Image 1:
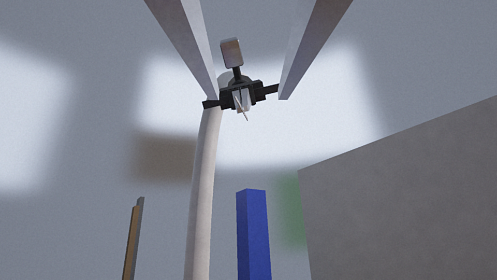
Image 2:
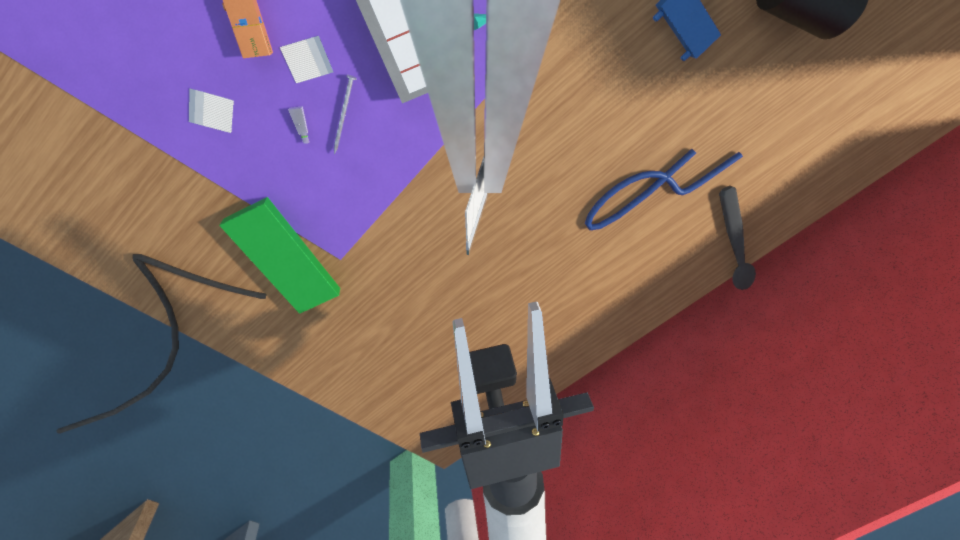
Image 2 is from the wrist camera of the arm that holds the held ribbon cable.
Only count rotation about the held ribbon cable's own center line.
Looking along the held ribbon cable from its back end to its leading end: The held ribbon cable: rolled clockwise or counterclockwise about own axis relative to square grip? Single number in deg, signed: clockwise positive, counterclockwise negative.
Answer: 16

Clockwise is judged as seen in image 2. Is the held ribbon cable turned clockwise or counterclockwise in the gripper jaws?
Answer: clockwise
